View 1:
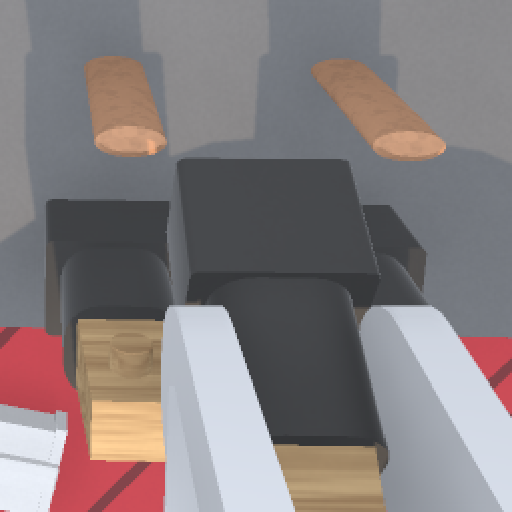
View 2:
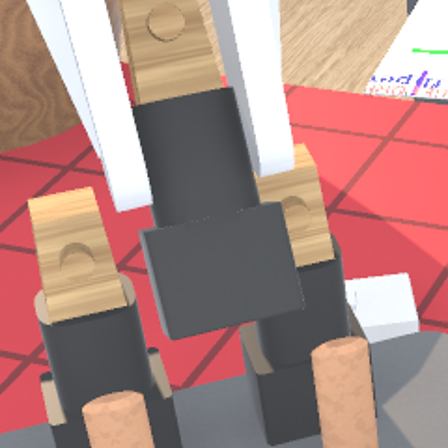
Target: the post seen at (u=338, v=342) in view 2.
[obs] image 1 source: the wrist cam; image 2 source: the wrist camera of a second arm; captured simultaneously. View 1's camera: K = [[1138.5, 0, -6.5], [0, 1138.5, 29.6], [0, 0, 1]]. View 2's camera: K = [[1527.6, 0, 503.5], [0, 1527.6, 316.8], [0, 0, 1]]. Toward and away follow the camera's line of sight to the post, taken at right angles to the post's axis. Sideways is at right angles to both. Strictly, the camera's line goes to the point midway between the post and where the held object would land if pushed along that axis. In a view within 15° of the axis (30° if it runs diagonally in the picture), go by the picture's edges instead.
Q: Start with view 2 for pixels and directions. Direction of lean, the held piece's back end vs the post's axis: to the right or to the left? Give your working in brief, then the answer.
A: Leading end at x=233, y=320
30 mm back along its center line: x=184, y=119
If it were straight, that would be at x=203, y=140
The difference has a component of 19.2 px to the left
At about 7.28 px/mm, that's 19.2 / 7.28 = 2.6 mm
Its back end leans asin(2.6 / 30) = 5° that way, so its leading end points to the right
Answer: Left

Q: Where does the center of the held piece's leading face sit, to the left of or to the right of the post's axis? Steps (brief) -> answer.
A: Leading end at x=233, y=320, post at x=338, y=342
Gap along the axis ≈ 4.9 mm
Pushed straight on, it lands at x=237, y=347
Its miss has a component of 100.6 px to the left
Scale that way ≈ 6.79 px/mm
Offset = 100.6 / 6.79 = 14.8 mm
Answer: Left

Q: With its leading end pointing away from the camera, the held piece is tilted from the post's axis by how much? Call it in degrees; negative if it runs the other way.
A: -29
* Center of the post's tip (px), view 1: x=131, y=144
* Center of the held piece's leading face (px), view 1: x=254, y=197
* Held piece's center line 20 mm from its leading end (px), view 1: x=282, y=348
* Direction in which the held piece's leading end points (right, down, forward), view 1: [0.02, -0.68, 0.73]
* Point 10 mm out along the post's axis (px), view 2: x=332, y=287
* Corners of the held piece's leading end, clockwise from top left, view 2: x=162, y=332, x=290, y=301, x=307, y=308, x=170, y=341
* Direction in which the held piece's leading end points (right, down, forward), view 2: [0.21, 0.97, 0.14]
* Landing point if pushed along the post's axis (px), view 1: x=247, y=182
